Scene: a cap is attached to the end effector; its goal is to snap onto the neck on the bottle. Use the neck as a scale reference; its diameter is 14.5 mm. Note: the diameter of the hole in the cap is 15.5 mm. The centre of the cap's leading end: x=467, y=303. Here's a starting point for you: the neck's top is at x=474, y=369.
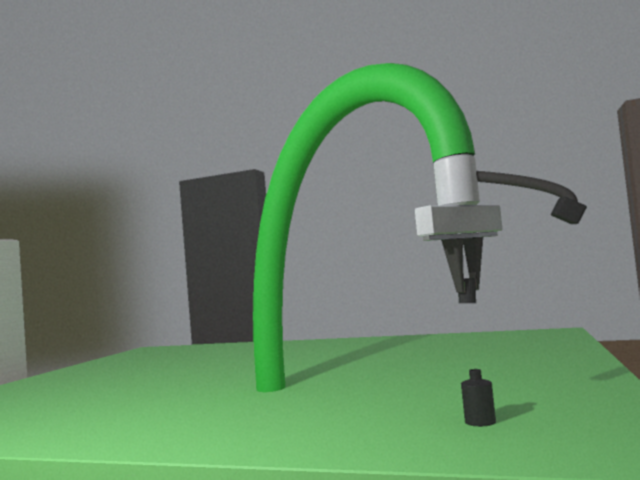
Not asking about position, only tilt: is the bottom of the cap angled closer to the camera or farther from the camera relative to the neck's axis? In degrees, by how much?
5° closer
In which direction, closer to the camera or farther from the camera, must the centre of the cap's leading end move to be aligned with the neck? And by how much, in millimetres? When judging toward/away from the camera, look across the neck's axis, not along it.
Hard to tell from this view: somewhere between 15.0 mm closer and 9.0 mm farther. I'd look again from closer, or from another side.
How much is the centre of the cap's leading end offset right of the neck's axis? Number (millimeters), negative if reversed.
-0.7
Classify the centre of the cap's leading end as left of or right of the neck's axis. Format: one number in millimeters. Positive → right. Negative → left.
-0.7
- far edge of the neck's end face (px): x=474, y=368
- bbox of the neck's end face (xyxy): [468, 368, 481, 371]
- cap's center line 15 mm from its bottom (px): x=466, y=290
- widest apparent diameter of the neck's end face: 12 px
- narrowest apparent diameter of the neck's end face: 3 px
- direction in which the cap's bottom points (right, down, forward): [0.01, 0.99, -0.11]
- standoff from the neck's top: 80.2 mm
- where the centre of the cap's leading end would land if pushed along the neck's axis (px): x=474, y=370
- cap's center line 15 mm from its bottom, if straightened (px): x=466, y=290
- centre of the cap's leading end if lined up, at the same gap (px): x=467, y=303
